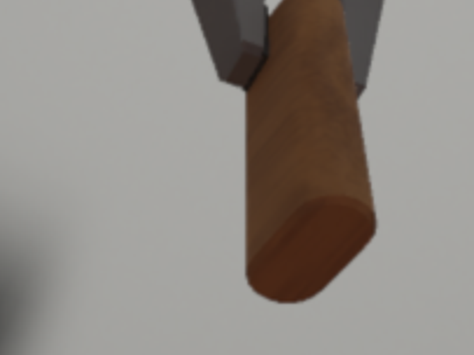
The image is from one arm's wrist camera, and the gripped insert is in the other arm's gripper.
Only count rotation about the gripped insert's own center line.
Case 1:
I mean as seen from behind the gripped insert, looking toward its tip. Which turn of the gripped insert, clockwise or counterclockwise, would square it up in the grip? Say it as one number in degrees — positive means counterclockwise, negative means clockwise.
-7
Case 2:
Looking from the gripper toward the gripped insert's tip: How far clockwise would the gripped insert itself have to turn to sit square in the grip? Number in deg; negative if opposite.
7
